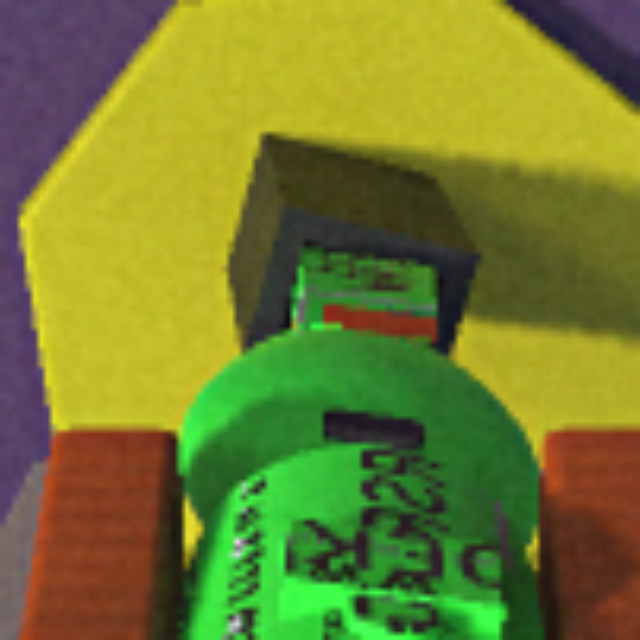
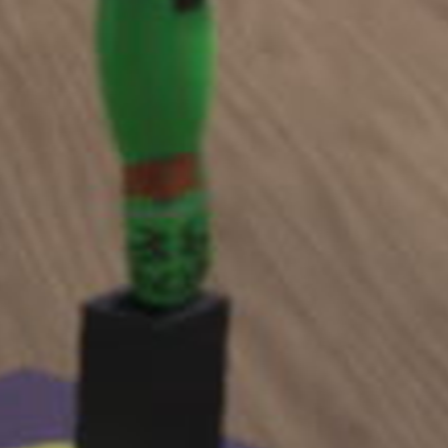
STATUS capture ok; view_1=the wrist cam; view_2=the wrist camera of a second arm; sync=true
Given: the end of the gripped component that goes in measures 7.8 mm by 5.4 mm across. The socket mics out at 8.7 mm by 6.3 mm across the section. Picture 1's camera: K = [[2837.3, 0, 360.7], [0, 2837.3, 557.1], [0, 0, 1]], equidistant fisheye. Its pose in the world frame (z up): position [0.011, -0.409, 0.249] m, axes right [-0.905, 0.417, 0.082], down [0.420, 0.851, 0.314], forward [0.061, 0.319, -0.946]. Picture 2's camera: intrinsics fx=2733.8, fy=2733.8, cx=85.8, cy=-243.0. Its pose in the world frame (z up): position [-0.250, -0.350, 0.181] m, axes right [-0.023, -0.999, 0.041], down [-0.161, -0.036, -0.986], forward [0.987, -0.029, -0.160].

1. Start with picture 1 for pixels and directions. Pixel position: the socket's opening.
(361,308)
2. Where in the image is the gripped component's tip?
(361,283)
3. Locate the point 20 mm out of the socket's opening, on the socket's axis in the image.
(391,393)
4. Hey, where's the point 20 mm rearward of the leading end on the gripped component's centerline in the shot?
(361,418)
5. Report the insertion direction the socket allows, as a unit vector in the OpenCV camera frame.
[-0.08, -0.31, 0.95]
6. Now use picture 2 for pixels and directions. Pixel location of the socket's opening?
(156,299)
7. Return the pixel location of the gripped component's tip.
(171,297)
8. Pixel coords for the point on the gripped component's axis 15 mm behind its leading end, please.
(162,150)
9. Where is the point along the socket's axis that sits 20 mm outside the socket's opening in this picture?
(164,110)
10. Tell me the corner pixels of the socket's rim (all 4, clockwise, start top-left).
(105,302), (157,281), (205,296), (154,318)
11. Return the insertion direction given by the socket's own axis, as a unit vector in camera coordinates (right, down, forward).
[-0.04, 0.99, 0.16]
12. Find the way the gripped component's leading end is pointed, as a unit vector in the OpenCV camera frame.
[0.06, 1.00, 0.03]
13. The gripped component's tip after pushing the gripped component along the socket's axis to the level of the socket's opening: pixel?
(171,302)
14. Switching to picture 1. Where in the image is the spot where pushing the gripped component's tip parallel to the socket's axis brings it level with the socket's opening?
(360,281)
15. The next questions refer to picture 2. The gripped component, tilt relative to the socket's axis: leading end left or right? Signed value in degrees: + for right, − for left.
6
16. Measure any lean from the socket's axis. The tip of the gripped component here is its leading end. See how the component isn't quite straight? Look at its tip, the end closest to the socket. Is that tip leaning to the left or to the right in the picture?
Right
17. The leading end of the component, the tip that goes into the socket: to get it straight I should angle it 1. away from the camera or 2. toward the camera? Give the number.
1
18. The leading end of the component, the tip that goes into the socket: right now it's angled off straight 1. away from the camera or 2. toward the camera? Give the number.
2
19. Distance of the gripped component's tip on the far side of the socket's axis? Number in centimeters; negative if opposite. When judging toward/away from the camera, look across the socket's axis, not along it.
-0.06
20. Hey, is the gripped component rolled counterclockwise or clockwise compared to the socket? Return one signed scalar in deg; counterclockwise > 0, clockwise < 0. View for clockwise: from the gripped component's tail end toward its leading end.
7
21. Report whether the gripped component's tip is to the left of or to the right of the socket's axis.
right
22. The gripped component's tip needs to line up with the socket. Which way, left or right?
left
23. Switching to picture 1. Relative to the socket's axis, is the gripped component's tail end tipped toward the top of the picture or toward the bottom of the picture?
down
